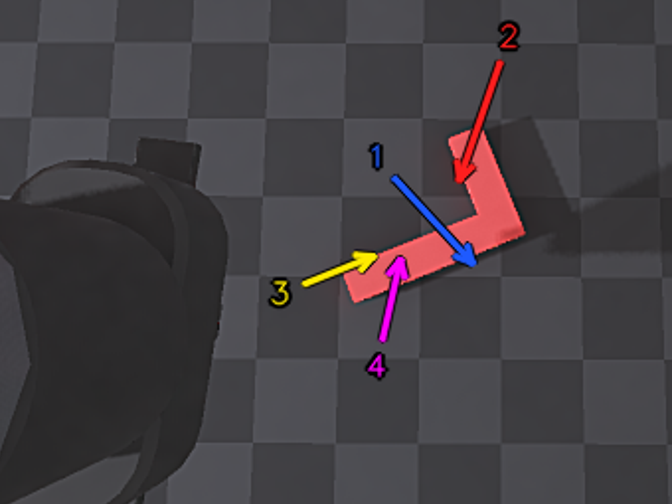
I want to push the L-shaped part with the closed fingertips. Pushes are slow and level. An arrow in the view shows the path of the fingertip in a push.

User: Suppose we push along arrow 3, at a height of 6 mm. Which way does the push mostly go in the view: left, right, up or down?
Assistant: right

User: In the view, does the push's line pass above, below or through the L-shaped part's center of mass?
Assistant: Through it

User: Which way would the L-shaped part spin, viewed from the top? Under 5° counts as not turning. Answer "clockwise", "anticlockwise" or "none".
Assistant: none
